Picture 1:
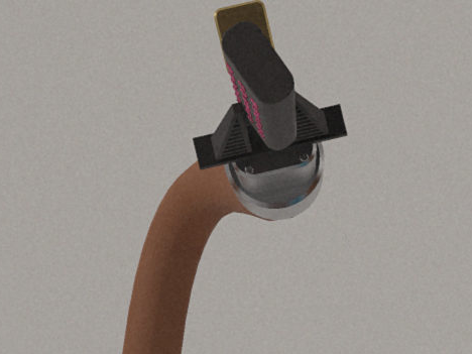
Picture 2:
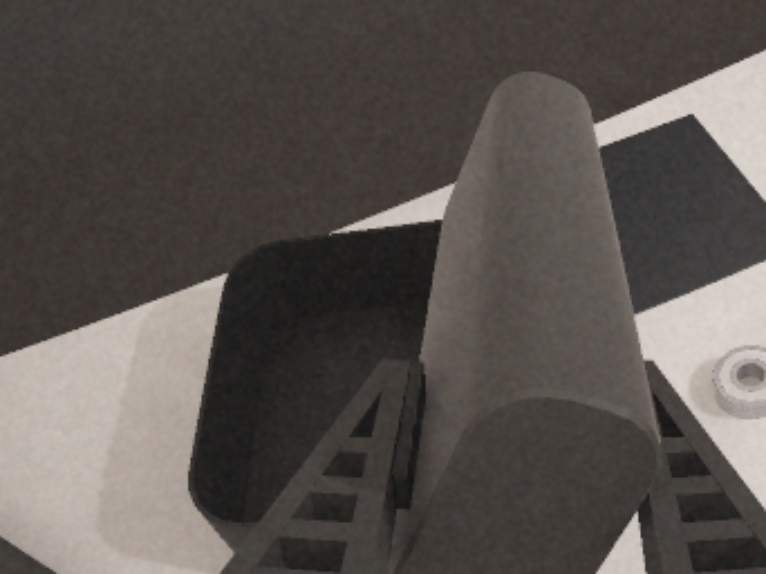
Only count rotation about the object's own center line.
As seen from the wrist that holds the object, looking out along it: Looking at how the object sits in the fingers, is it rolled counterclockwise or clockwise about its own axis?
Clockwise
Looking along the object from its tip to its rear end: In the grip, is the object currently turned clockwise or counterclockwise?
Counterclockwise
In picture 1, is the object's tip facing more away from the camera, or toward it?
Toward
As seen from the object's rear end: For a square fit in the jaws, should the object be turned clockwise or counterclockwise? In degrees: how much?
Counterclockwise, 21.5 degrees
